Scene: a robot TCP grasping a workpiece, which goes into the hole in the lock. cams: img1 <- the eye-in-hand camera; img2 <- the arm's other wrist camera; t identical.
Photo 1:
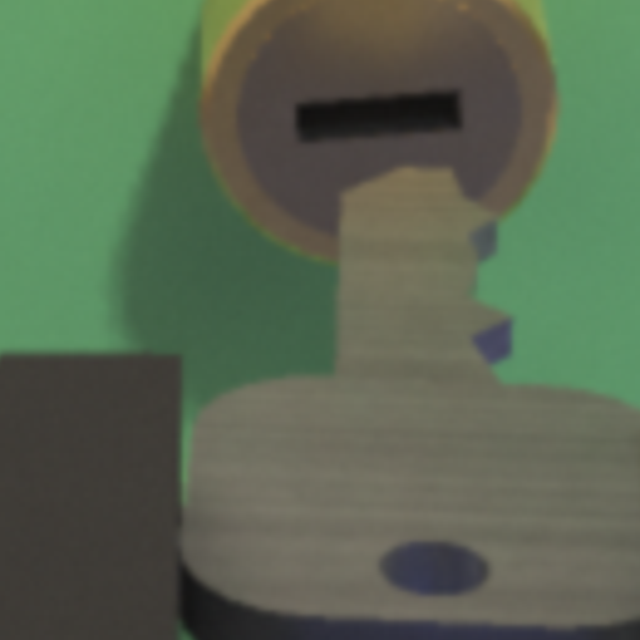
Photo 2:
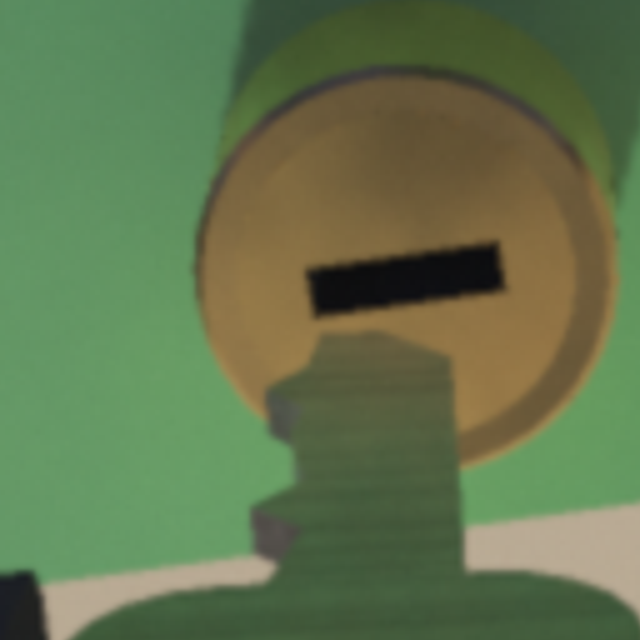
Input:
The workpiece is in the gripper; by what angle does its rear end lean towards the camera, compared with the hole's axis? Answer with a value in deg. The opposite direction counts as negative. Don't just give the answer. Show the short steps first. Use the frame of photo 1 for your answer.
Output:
If it were straight, the workpiece would be seen about 27° from end-on
It's seen about 24° from end-on
Its rear end leans 27 - 24 = 3° nearer to the camera, so its tip points further from the camera
Final answer: 3

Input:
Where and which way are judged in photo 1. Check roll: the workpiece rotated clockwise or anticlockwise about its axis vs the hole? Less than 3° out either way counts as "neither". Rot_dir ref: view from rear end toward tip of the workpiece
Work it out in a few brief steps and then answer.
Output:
Across its tip, its midline runs from (400, 186) to (450, 188)
Matched to the hole, that would run from (400, 188) to (450, 185)
So it's rolled about 6° clockwise
Final answer: clockwise

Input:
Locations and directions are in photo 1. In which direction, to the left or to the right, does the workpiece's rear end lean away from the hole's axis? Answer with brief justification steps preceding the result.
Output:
Tip at (425, 187)
30 mm back along its center line: (430, 506)
If it were straight, that would be at (463, 541)
The difference has a component of 29.1 px to the left
At about 26.45 px/mm, that's 29.1 / 26.45 = 1.1 mm
Its rear end leans asin(1.1 / 30) = 2° that way, so its tip points to the right
Final answer: left
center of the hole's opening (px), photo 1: (378, 116)
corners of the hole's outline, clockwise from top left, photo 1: (294, 102), (460, 88), (462, 129), (297, 143)
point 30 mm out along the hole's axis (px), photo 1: (406, 438)
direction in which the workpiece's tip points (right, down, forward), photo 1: [0.12, -0.46, 0.88]
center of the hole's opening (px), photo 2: (405, 279)
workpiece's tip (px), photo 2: (351, 354)
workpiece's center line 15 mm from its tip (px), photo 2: (352, 522)
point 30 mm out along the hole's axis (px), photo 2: (377, 578)
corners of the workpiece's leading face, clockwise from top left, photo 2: (320, 333), (380, 330), (383, 375), (323, 378)
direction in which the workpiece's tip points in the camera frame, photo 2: [-0.03, -0.54, 0.84]
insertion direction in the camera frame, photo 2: [0.02, -0.50, 0.87]
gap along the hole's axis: 7.9 mm
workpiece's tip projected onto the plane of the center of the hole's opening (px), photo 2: (360, 286)
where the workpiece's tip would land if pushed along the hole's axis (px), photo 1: (417, 112)
